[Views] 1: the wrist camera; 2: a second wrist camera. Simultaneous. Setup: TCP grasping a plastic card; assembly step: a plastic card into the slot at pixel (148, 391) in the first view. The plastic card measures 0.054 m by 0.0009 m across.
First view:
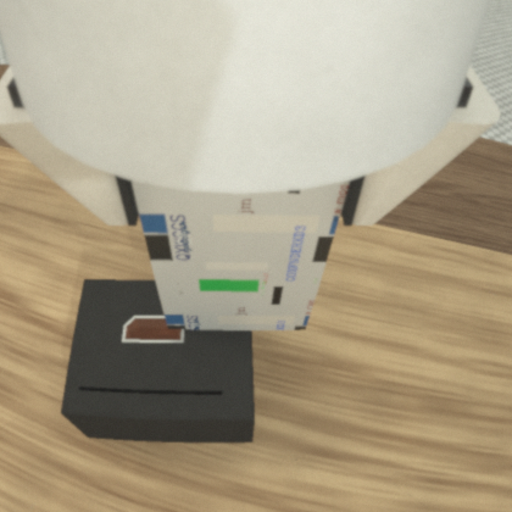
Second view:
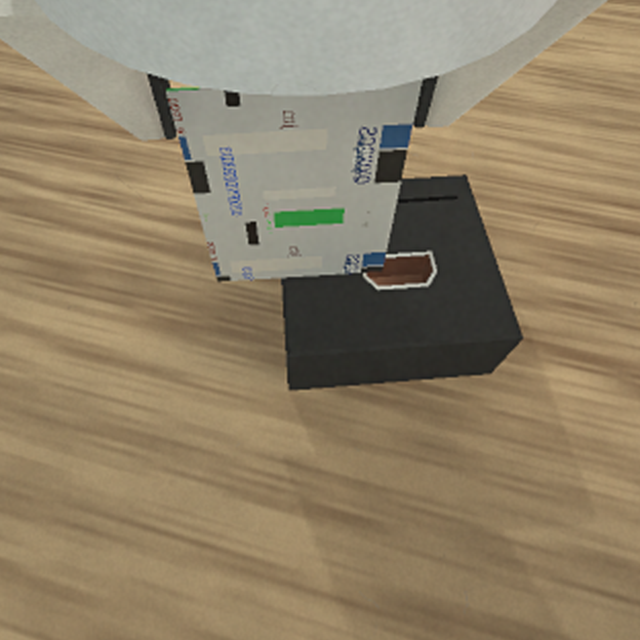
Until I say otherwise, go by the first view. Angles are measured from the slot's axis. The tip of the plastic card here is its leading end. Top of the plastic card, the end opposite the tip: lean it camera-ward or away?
Away

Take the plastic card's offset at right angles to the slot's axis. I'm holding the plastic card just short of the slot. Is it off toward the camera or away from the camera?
It's off away from the camera.

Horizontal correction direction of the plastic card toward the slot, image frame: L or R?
L

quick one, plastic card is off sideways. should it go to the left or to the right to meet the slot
to the left

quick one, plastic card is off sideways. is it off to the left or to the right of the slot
to the right
